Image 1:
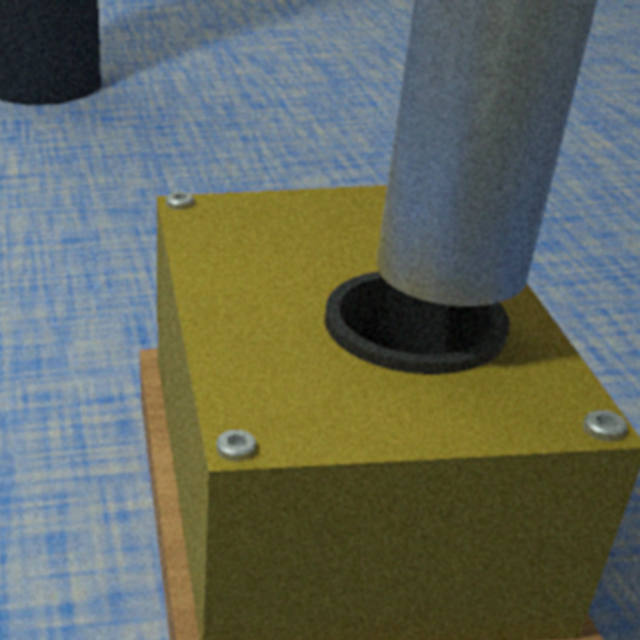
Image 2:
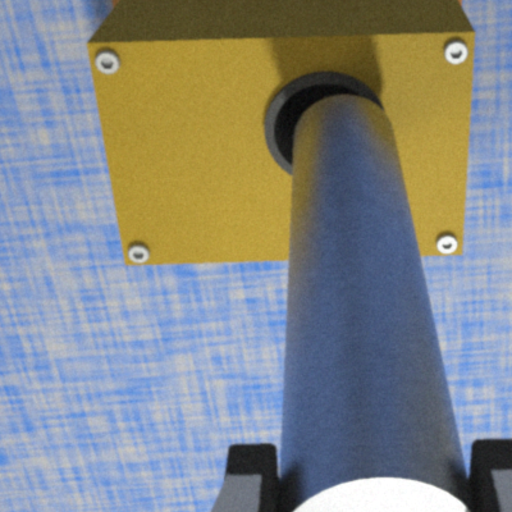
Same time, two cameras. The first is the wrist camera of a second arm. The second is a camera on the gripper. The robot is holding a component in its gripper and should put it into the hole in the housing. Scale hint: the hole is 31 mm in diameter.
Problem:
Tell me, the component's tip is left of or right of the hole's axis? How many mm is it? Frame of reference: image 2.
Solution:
5 mm right
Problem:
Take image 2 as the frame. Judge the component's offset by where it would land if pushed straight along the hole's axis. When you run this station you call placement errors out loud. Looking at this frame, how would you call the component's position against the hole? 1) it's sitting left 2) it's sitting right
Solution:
2
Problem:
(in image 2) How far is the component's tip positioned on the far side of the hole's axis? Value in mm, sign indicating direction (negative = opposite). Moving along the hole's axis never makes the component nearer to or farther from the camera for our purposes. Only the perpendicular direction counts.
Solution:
-3
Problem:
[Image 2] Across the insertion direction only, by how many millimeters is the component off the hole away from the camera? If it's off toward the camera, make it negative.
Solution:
-3 mm
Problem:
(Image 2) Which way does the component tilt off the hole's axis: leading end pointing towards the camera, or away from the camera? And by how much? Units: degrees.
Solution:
0.1° away
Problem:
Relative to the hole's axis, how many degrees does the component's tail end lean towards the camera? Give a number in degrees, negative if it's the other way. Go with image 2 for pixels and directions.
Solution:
0.1
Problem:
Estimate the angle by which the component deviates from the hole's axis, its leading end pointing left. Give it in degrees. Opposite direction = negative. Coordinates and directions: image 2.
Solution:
0.5
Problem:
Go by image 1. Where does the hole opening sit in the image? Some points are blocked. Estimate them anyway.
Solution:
(416, 313)
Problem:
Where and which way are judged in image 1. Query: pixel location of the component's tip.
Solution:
(451, 267)
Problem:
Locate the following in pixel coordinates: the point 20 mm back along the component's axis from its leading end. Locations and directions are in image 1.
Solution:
(470, 170)
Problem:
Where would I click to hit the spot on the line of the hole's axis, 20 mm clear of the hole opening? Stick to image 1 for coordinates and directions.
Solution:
(431, 223)
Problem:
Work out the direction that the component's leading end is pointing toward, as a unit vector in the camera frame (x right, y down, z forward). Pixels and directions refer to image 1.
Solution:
[0.03, 0.79, 0.61]
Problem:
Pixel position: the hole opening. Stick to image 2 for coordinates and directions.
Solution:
(326, 131)
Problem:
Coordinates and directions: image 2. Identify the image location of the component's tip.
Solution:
(344, 141)
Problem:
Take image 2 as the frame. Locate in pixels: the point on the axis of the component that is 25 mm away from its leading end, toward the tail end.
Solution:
(347, 186)
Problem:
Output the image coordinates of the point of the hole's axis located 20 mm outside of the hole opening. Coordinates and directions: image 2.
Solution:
(326, 164)
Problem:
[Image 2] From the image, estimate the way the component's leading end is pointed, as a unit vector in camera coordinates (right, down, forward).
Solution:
[-0.03, -0.44, 0.90]
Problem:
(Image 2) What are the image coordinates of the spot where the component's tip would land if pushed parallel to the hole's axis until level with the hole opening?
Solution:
(342, 120)
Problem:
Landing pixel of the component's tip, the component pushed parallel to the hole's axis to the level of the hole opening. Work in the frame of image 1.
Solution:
(440, 325)
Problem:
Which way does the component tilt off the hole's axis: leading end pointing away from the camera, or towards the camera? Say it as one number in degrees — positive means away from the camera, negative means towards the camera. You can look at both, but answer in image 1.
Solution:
0.4
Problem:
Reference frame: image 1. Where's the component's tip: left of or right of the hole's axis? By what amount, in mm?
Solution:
5 mm right
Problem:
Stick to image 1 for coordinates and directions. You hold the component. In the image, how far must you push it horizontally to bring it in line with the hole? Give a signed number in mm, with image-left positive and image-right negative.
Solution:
+5 mm
